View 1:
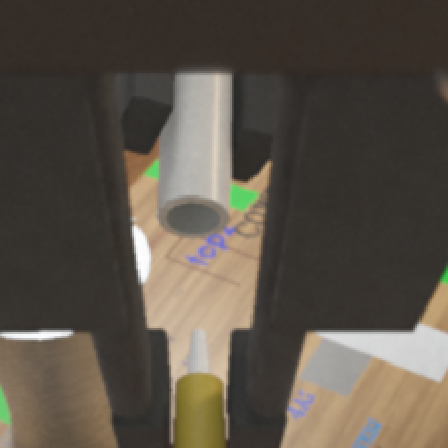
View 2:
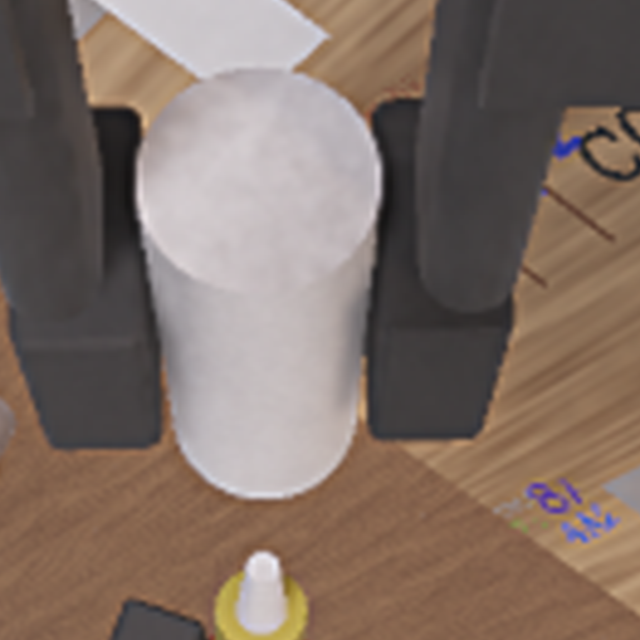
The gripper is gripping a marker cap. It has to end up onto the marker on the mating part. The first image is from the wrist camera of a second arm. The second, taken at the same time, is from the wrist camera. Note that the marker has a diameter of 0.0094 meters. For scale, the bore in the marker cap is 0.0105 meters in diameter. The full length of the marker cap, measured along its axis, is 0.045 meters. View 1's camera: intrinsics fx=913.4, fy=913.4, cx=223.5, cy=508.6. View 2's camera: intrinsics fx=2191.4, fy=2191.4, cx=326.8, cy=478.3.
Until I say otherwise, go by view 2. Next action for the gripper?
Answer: Swing the marker cap's tail end 8.3 degrees further from the camera, pivoting on its leading end. Shift the marker cap 2 mm nearer to the camera. Then push it straight on.
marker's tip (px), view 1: (199, 333)
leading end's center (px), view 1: (193, 219)
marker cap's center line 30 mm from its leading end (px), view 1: (196, 87)
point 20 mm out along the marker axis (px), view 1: (198, 244)
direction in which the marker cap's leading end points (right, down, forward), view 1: [-0.01, 0.96, -0.27]
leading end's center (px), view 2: (264, 411)
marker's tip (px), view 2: (263, 567)
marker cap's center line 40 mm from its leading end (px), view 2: (259, 209)
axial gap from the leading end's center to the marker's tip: 28 mm
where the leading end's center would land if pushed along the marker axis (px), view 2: (259, 546)
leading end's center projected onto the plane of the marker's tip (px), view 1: (193, 339)
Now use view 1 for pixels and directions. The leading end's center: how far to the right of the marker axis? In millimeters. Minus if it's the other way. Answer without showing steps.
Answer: -1
